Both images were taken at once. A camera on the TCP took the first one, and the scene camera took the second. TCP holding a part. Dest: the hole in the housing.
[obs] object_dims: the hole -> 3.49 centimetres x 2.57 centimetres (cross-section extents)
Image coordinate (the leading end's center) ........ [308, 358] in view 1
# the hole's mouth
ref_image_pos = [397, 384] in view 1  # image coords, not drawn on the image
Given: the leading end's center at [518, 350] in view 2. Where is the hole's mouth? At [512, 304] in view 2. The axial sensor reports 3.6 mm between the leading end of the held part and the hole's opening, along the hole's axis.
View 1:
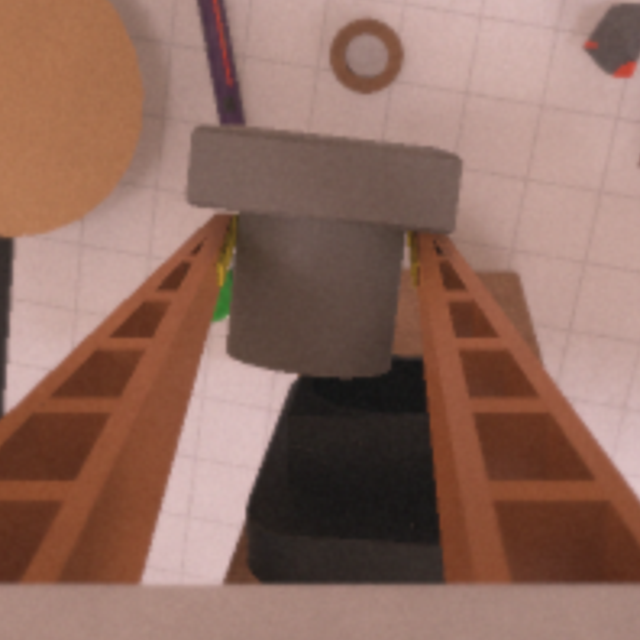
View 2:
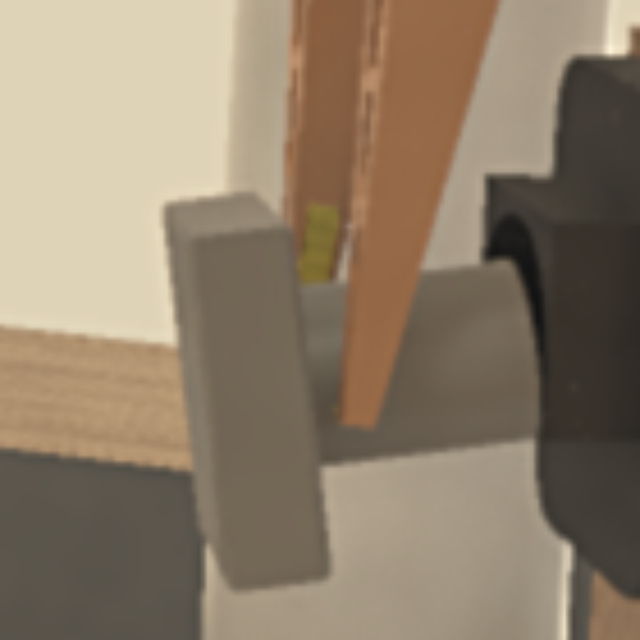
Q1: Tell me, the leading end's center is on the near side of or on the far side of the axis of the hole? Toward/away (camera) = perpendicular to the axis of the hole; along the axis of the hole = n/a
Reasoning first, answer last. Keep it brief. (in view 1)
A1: View 1: leading end at [308, 358], hole at [397, 384]
View 2: leading end at [518, 350], hole at [512, 304]
Let g be the gap along the axis, d the offset away from view 1's camera, and s the offset to the right in view 1
s ≈ -18.1 mm
In view 1 it looks 4.7 mm out along the axis: 0.91 g + 0.42 d + 0.02 s = 4.7
In view 2 it looks 6.3 mm across the axis (down is positive): 0.99 d - 0.1 s = 6.3
Solving: g = 3.5 mm, d = 4.5 mm
So: Far side
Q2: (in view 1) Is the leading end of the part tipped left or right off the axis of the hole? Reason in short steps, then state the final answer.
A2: Leading end at [308, 358]
30 mm back along its center line: [324, 212]
If it were straight, that would be at [307, 215]
The difference has a component of 15.5 px right
At about 5.04 px/mm, that's 15.5 / 5.04 = 3.1 mm
Its rear end leans asin(3.1 / 30) = 6° that way, so its leading end points left
So: Left
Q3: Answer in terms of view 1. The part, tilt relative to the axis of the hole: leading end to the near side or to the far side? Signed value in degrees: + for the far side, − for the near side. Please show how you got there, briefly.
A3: If it were straight, the part would be seen about 67° from end-on
It's seen about 75° from end-on
Its rear end leans 75 - 67 = 8° to the far side, so its leading end points to the near side
So: -8
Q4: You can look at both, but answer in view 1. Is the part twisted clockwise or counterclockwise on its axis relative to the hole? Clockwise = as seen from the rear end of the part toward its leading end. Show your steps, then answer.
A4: Across its leading end, its midline runs from [226, 349] to [389, 367]
Matched to the hole, that would run from [227, 348] to [389, 369]
So it's rolled about 5° counterclockwise
So: Counterclockwise
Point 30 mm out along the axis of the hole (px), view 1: [400, 240]
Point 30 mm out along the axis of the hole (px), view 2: [304, 302]
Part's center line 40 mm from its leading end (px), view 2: [229, 387]
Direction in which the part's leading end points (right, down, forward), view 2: [0.99, -0.13, 0.09]
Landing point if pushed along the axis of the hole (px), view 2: [544, 350]
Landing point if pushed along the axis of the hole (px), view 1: [308, 375]
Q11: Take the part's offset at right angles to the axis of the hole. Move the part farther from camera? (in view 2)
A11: Yes
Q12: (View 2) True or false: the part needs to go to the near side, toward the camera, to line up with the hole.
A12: False
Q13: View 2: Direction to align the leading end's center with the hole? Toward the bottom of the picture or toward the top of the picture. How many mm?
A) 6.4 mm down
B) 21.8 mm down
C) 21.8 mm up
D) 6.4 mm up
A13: D
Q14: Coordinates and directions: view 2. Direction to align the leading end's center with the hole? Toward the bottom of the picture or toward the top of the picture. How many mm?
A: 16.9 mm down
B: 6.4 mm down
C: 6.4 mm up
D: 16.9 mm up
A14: C
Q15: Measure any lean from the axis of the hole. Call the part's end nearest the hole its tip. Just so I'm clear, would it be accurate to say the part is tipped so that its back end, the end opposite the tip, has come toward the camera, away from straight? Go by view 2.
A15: No
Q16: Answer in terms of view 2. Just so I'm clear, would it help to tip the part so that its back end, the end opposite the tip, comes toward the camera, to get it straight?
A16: Yes
